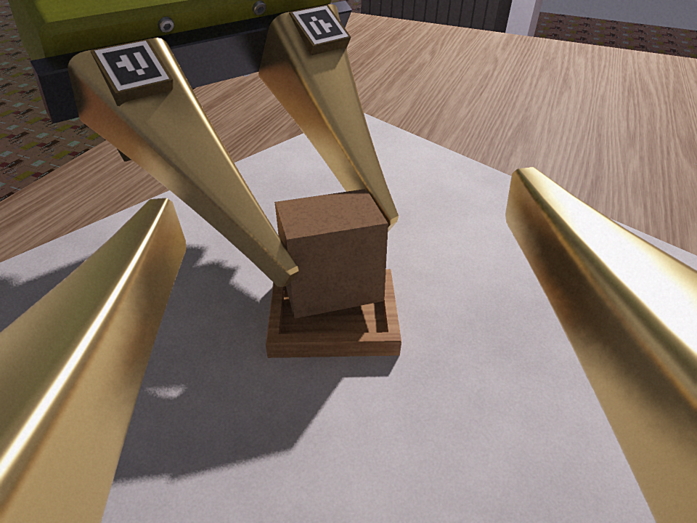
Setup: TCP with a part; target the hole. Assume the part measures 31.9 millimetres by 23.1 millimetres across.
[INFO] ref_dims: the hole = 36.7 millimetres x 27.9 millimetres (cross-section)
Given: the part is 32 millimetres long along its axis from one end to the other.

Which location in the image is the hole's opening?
[333, 302]

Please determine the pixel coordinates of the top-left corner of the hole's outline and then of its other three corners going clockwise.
[284, 276], [381, 275], [388, 332], [278, 334]

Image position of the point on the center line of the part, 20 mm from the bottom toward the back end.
[330, 243]

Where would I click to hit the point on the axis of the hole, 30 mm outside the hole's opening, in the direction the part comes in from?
[332, 236]

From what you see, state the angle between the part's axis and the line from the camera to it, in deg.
49

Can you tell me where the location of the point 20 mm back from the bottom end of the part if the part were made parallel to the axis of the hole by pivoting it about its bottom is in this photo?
[331, 246]

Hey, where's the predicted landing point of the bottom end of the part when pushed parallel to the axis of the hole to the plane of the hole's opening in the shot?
[332, 291]

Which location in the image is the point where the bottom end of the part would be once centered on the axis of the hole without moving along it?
[333, 299]

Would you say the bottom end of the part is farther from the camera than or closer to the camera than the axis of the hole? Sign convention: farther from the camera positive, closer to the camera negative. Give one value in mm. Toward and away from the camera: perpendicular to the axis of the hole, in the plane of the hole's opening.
5.5

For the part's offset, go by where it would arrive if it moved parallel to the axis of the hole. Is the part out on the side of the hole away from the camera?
Yes

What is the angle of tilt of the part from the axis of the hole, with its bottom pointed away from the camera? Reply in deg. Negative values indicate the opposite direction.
-4

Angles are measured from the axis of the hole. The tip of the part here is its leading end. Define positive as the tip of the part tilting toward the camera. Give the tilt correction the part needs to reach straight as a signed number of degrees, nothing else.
-4

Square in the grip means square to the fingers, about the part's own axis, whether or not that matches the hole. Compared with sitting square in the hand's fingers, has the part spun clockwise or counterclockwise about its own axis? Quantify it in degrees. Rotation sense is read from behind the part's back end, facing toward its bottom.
23° clockwise

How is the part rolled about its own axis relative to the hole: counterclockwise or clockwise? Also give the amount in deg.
14° counterclockwise

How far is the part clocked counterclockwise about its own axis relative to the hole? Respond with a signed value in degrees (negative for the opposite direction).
14

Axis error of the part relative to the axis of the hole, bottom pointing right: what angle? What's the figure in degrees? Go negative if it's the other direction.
1
